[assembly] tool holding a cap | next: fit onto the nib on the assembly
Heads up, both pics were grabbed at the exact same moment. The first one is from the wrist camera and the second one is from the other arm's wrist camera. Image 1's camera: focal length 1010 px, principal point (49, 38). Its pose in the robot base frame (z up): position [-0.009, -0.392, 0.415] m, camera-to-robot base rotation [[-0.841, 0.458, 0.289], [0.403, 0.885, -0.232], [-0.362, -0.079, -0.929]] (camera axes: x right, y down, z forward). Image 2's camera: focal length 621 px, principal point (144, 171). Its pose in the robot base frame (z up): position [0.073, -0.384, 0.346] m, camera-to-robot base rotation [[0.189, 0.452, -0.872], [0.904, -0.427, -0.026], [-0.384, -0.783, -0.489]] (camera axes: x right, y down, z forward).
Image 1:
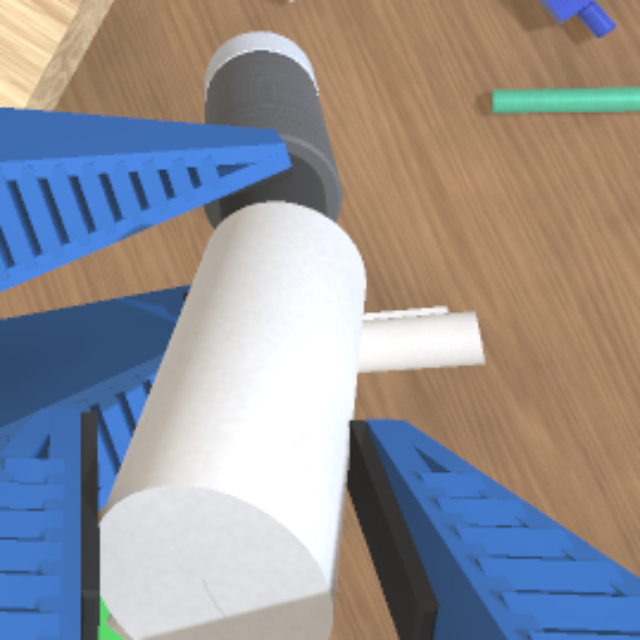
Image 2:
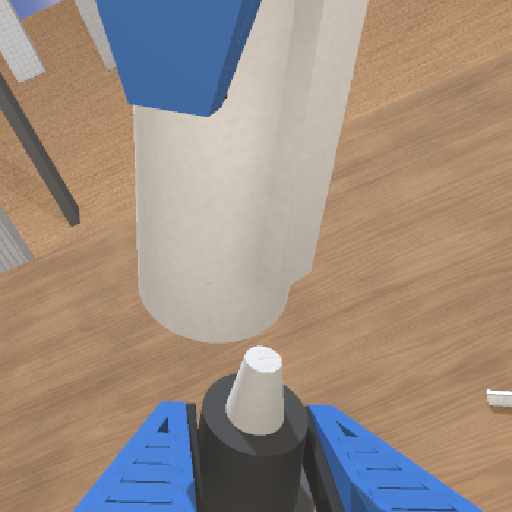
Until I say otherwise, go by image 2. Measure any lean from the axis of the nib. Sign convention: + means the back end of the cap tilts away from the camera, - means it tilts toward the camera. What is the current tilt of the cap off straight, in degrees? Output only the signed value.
-10
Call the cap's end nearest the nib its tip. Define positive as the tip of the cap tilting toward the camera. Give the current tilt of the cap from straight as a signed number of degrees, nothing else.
-10
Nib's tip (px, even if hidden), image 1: (280, 282)
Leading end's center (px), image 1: (283, 272)
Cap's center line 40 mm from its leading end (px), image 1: (222, 527)
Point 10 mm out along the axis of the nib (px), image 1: (285, 327)
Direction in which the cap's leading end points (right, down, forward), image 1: [0.33, -0.31, 0.89]
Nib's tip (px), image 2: (263, 359)
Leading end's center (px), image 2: (212, 283)
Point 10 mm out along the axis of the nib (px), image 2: (273, 297)
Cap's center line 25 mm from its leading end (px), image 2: (225, 111)
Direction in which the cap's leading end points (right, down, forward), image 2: [0.01, 0.80, 0.60]
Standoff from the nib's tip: 1.03 cm
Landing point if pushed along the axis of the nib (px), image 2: (205, 346)
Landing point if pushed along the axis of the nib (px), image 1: (278, 229)
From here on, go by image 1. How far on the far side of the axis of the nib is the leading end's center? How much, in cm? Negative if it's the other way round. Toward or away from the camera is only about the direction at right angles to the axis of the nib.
-0.76
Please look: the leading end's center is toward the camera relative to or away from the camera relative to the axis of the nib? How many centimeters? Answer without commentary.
Toward, 0.76 cm
